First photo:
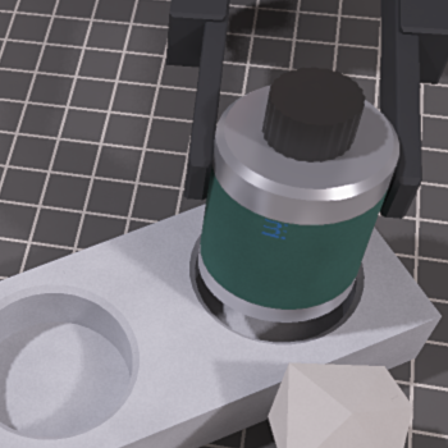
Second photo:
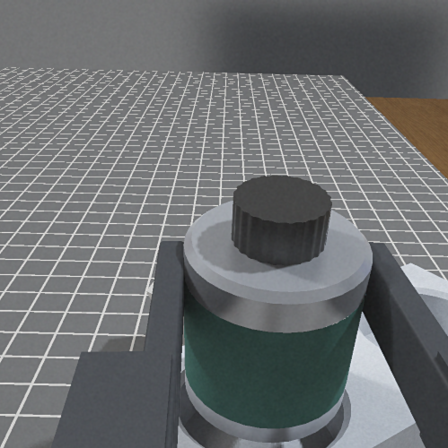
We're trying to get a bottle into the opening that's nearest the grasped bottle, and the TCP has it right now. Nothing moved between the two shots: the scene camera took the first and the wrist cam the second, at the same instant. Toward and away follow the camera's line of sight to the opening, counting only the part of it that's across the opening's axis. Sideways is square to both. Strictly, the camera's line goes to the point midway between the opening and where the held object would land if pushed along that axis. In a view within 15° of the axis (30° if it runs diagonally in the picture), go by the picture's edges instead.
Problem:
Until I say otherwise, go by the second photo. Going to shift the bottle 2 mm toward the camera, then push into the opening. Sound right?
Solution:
No. Swing the bottle's rear end 8 degrees away from the camera, pivoting on its bottom. Then make that move, and guide it straight in.

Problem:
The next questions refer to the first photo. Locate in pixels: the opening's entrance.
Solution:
x=275, y=270

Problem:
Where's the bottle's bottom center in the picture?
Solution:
x=274, y=267

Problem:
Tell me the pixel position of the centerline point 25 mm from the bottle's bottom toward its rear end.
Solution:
x=289, y=209

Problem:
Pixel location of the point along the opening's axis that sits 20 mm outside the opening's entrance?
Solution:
x=286, y=233

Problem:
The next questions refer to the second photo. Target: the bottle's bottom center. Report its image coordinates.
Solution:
x=263, y=381

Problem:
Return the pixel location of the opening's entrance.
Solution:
x=260, y=397

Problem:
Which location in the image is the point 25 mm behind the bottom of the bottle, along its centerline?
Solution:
x=269, y=320

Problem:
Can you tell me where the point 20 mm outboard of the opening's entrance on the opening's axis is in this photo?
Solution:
x=263, y=344

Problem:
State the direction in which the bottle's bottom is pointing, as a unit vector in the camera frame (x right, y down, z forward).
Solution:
[-0.03, 0.82, 0.57]

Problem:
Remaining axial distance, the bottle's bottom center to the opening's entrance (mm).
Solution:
4 mm

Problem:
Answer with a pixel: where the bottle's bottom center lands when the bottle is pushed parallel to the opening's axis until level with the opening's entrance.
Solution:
x=262, y=392

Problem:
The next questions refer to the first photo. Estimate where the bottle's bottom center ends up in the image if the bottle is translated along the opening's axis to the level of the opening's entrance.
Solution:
x=272, y=275

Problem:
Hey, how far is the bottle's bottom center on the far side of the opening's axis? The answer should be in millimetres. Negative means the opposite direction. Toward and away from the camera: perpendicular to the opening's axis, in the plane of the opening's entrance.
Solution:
-2

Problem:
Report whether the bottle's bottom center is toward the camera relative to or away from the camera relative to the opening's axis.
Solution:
Toward
